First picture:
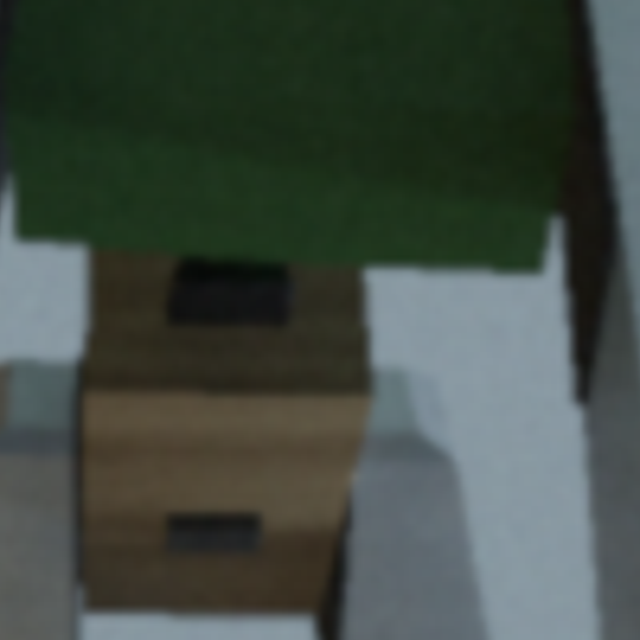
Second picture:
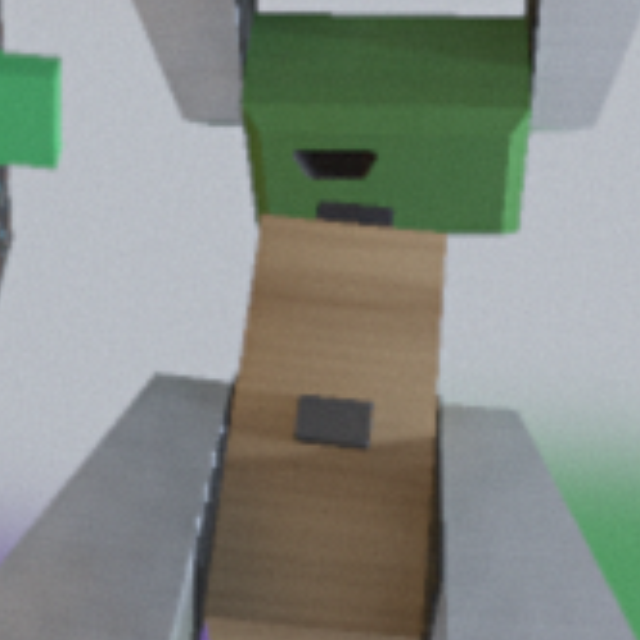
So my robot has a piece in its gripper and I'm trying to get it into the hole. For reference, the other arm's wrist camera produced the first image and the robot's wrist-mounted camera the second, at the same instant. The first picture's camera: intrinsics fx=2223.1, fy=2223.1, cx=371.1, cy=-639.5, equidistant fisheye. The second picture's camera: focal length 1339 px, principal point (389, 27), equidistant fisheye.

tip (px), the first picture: (232, 260)
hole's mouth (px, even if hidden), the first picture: (195, 186)
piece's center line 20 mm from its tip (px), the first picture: (214, 402)
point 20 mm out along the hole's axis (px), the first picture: (191, 378)
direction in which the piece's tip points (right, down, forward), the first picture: [0.11, -0.80, -0.59]
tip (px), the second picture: (355, 212)
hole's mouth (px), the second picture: (335, 164)
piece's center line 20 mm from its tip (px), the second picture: (336, 393)
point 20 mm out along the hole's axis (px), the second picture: (323, 322)
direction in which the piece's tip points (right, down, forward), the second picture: [0.08, -0.78, 0.62]
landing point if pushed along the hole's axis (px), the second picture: (358, 163)
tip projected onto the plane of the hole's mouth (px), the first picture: (235, 192)
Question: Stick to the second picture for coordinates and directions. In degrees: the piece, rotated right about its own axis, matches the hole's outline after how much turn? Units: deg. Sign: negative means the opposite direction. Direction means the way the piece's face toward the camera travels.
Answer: -5.3
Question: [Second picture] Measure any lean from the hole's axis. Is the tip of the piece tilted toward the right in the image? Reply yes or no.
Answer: yes
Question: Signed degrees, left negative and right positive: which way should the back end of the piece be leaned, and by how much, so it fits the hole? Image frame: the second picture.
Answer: +2.0°
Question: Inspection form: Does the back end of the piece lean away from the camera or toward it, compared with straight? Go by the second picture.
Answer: The back end leans 8.2° away from the camera.
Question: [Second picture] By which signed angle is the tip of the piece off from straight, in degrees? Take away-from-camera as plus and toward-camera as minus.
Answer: -8.2°
